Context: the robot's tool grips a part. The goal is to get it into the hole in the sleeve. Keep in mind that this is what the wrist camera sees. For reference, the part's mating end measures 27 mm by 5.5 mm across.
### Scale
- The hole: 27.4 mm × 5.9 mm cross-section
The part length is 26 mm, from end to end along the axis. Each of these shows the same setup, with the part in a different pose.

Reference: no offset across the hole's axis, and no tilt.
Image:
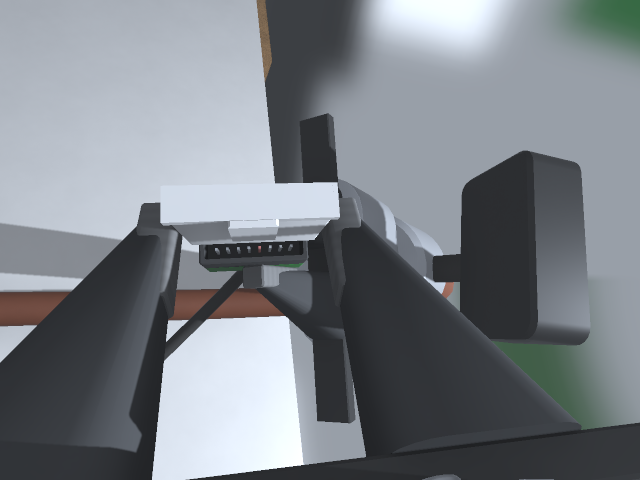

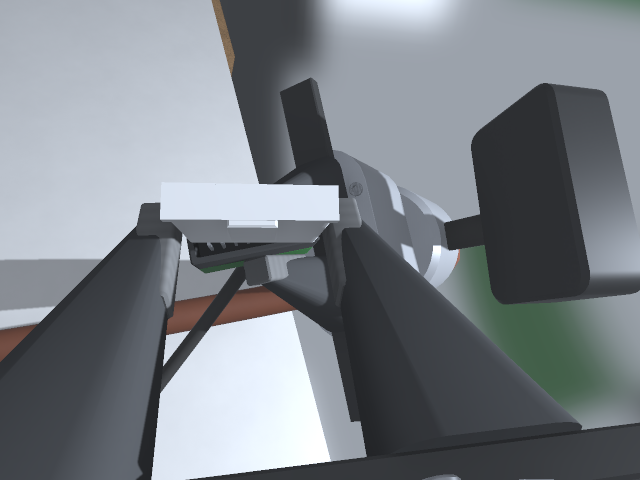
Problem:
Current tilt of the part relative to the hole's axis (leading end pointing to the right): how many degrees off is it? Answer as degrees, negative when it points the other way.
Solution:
0
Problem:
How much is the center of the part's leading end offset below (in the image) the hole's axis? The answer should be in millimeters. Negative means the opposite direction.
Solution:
-0.1
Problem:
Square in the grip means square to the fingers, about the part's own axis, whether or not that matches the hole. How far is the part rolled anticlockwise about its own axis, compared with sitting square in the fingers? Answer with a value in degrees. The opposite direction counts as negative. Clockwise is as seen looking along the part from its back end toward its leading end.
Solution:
-2
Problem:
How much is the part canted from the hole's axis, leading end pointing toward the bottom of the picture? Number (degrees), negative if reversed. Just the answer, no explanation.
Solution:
0
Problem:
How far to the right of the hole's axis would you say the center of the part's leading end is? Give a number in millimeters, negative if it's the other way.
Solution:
0.0
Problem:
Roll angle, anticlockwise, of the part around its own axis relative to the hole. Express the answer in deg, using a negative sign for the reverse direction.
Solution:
-11

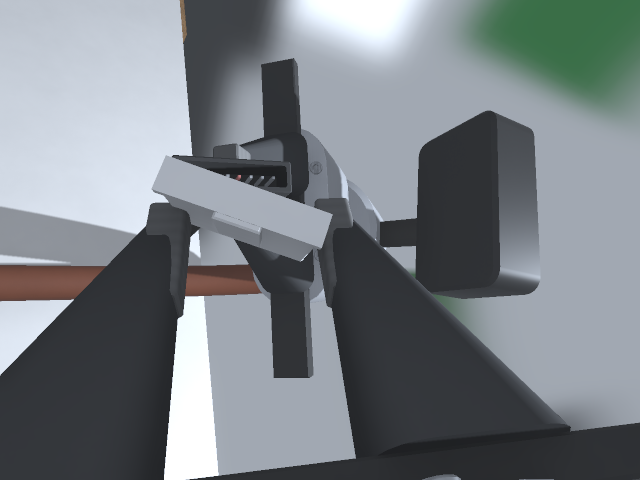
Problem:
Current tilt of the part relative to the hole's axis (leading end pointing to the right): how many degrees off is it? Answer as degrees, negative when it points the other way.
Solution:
12
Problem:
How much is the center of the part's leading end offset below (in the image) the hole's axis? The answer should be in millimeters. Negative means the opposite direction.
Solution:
16.2
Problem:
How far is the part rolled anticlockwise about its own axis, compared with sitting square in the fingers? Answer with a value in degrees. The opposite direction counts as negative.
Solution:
-22
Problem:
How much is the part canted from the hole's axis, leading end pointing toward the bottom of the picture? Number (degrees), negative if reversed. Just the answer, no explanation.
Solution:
1
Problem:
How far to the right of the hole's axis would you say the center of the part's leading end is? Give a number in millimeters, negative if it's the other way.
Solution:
1.2
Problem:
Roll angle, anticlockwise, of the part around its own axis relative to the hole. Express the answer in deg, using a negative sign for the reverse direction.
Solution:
-22

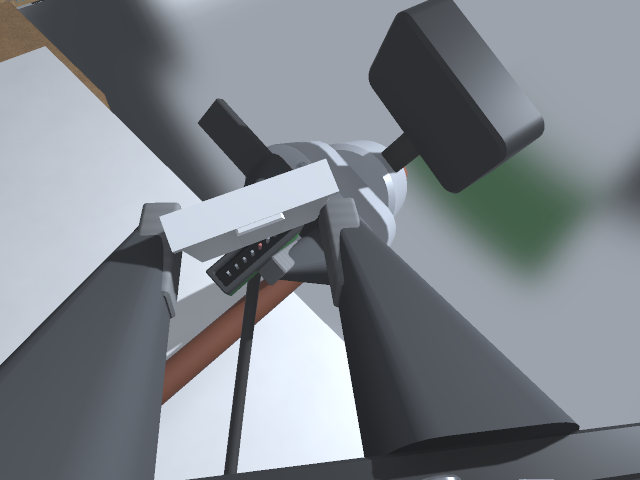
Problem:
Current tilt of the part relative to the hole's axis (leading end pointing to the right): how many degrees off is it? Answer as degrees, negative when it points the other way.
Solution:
1
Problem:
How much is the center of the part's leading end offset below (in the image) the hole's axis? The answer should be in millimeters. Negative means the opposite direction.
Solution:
-0.1
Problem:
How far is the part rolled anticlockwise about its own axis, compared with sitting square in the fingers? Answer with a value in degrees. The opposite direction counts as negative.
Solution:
18
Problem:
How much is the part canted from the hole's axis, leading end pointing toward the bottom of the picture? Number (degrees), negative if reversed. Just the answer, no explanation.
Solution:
-1
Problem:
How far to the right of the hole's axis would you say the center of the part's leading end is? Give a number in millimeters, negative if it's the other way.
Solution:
-0.1
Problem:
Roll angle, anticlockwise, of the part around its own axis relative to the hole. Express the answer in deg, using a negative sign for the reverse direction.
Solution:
-21

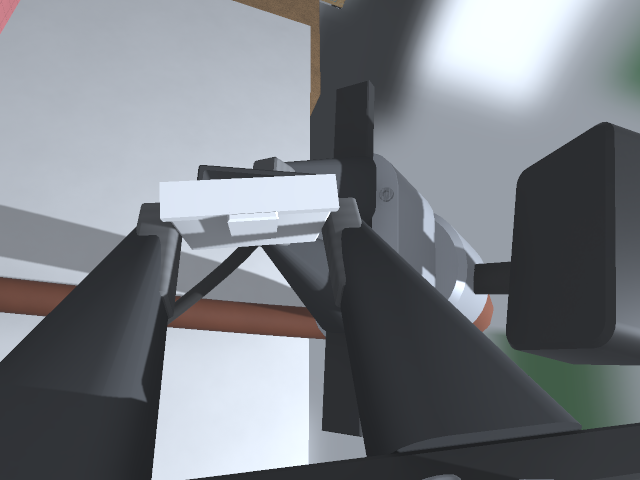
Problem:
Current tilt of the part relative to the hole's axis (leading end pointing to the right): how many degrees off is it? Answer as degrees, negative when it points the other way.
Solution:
-2
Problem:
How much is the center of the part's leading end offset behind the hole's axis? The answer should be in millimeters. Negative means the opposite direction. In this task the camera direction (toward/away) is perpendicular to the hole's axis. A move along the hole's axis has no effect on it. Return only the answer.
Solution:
-10.9
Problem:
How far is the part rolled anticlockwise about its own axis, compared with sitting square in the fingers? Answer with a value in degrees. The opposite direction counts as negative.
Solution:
2
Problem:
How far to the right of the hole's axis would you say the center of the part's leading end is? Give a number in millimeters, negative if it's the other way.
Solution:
-3.7
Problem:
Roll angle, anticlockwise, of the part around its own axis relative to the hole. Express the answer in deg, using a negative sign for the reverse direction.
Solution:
9

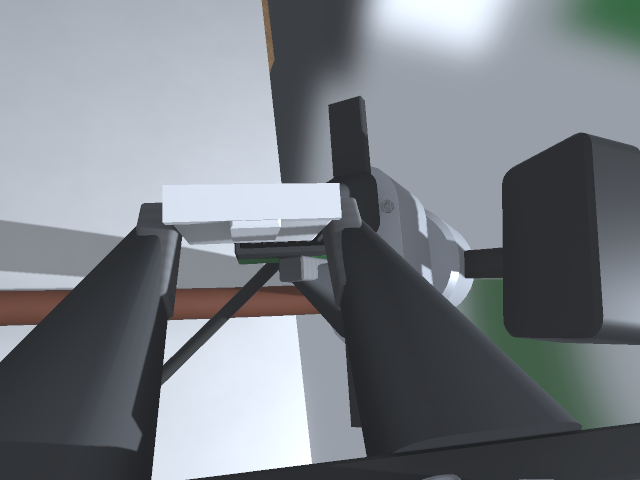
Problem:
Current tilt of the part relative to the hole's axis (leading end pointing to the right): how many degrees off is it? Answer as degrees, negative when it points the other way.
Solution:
-2
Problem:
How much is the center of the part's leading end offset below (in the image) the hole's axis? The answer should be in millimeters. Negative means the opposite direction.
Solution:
1.2
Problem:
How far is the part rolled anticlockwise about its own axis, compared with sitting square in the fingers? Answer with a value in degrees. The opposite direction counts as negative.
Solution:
0
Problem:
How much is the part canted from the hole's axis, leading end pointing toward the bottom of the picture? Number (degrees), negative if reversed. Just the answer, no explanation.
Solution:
0
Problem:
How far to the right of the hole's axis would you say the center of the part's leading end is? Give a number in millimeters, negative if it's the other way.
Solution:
-10.5
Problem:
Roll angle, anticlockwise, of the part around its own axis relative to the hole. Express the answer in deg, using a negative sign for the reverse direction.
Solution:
0

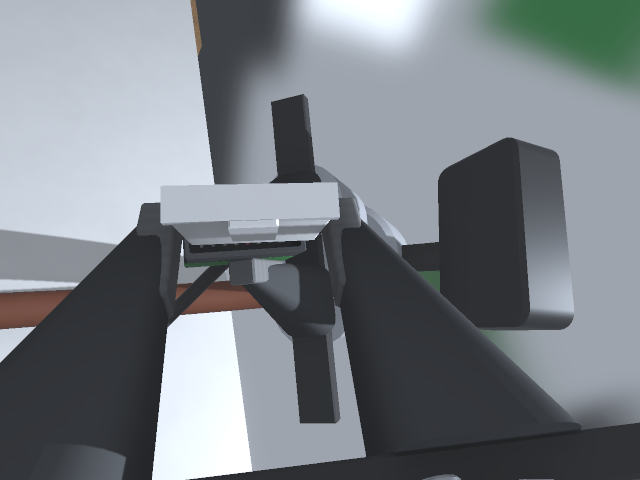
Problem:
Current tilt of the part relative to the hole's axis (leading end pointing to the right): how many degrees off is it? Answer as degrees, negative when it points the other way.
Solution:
9
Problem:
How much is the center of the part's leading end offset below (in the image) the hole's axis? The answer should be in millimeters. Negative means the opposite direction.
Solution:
0.0
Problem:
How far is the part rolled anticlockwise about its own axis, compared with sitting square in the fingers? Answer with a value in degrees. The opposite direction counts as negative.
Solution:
0
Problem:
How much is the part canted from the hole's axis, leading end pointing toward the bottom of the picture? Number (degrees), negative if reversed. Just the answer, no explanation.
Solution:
1
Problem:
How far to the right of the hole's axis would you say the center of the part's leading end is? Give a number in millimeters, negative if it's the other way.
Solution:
0.0
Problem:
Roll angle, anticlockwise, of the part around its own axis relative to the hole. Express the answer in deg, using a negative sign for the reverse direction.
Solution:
-2

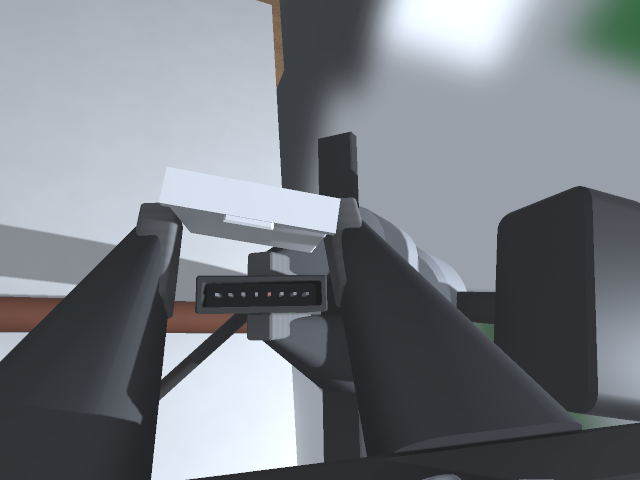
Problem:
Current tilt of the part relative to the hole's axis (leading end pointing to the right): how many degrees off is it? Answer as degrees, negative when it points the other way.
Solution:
0
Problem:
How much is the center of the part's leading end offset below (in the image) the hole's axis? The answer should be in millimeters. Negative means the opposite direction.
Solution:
-13.4
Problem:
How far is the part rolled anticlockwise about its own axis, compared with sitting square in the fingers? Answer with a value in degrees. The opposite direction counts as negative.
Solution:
-12
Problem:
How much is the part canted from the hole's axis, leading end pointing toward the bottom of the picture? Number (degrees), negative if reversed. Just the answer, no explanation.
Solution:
0
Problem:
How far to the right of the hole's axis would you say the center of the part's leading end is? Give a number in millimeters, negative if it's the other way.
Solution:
-2.5
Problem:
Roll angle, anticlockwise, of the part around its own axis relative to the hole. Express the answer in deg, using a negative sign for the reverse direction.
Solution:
-9
